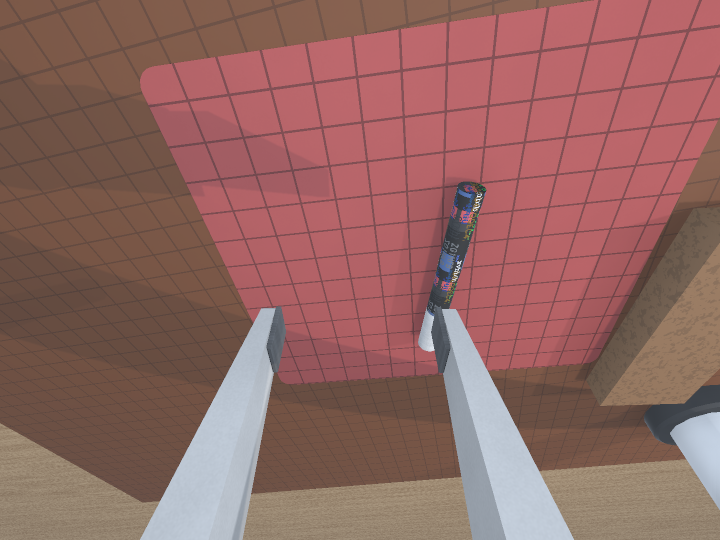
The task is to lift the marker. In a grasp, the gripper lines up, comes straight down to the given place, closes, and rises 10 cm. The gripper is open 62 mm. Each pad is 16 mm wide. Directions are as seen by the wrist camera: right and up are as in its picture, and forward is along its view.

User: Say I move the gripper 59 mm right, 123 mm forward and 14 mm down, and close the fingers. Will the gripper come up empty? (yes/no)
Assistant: no

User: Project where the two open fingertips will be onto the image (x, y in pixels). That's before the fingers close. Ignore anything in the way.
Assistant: (395, 315) and (477, 315)
